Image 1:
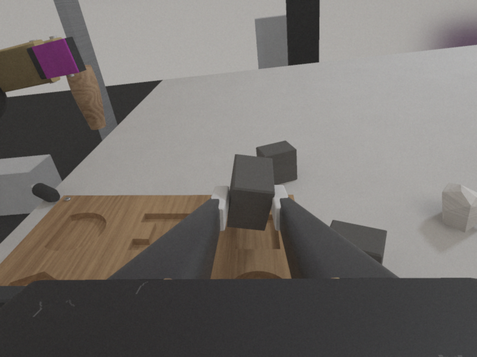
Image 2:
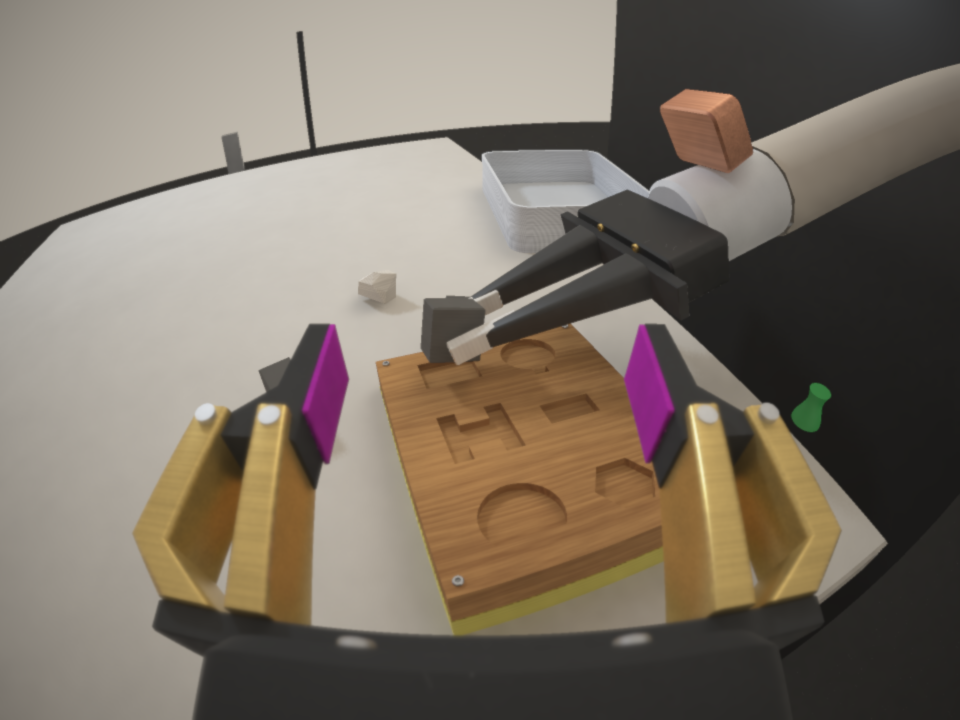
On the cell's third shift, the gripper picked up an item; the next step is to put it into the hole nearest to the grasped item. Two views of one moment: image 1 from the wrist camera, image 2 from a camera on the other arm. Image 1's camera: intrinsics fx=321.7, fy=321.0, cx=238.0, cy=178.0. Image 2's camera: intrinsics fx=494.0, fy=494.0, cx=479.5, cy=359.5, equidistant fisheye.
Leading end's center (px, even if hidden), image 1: [245, 210]
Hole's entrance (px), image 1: [257, 230]
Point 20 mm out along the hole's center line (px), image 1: [257, 200]
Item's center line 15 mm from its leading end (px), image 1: [250, 191]
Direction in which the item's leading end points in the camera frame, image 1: [-0.13, 0.74, 0.66]
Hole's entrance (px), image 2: [448, 370]
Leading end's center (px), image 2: [449, 355]
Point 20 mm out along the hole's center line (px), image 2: [446, 338]
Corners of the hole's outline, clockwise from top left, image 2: [417, 365], [469, 353], [482, 376], [426, 388]
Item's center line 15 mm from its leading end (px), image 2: [451, 328]
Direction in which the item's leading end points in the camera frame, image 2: [-0.10, 0.93, 0.36]
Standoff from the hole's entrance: 1.33 cm
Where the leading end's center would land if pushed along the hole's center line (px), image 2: [451, 376]
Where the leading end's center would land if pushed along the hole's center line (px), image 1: [246, 230]

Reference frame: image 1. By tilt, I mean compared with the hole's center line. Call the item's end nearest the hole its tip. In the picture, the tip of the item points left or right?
left

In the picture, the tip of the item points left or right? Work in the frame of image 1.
left

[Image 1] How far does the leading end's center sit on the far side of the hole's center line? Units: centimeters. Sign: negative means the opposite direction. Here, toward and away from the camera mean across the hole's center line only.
+0.03

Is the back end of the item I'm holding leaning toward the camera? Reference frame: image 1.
Yes.

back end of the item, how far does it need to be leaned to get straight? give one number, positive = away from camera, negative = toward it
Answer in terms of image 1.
+12°

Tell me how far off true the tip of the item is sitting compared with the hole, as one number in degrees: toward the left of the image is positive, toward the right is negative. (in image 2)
9°
